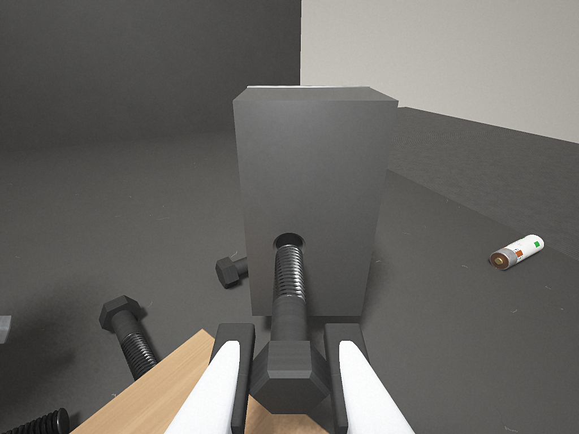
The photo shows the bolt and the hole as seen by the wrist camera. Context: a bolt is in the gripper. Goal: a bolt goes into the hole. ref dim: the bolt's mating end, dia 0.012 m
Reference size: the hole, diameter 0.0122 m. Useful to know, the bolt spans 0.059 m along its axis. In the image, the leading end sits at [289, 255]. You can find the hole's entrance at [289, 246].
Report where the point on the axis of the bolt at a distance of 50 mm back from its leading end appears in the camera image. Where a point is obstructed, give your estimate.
[289, 363]

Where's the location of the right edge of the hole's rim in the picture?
[303, 246]

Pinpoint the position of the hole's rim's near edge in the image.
[289, 235]

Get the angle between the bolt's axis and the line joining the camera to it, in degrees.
37°

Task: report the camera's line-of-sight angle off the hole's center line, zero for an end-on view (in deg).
36°

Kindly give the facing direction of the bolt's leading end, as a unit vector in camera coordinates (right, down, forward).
[0.00, -0.50, 0.87]

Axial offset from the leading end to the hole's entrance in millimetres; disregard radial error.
6.1 mm

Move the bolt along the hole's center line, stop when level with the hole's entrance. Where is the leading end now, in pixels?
[289, 246]
